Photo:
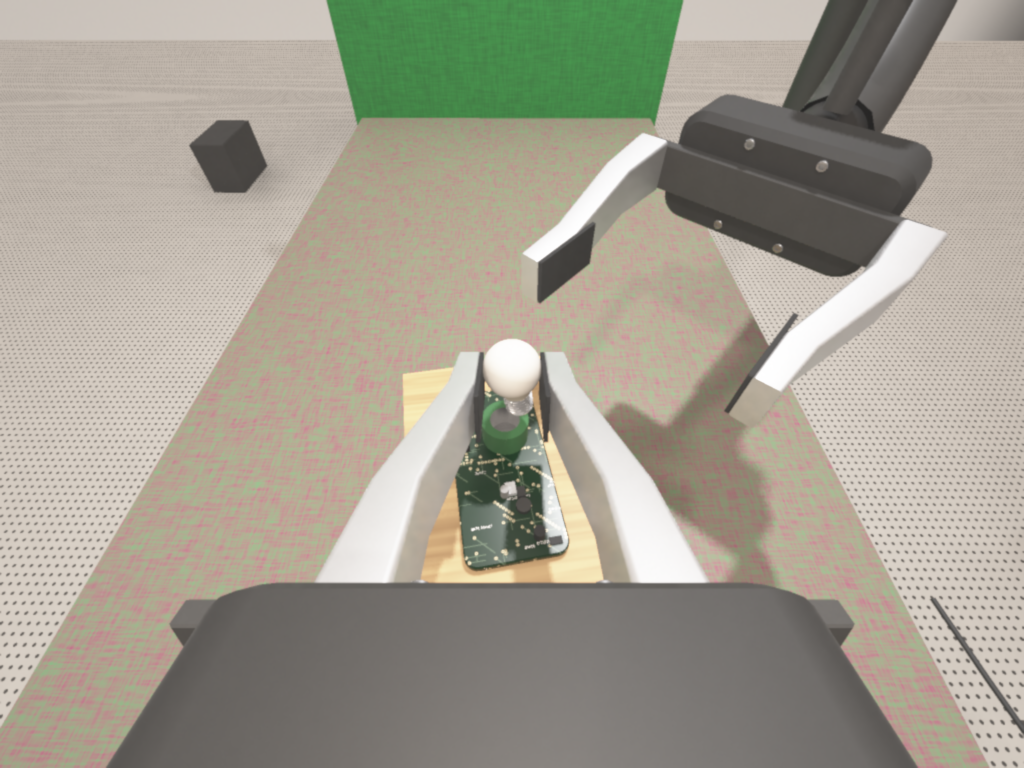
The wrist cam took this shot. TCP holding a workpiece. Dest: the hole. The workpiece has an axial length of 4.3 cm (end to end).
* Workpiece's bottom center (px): x=519, y=404
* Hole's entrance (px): x=504, y=419
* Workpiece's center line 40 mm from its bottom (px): x=509, y=354
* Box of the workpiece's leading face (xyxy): [506, 393, 532, 416]
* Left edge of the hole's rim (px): x=490, y=419
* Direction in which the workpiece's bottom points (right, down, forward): [0.12, 0.57, 0.82]

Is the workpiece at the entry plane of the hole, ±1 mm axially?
No
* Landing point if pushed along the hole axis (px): x=519, y=418

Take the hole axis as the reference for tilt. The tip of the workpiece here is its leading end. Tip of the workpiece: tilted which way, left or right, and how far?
7° to the right

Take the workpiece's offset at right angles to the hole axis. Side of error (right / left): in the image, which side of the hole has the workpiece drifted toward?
Right

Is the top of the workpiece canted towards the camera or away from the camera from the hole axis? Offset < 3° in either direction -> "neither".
Towards

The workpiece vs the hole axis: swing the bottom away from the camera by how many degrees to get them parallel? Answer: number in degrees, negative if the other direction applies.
-5
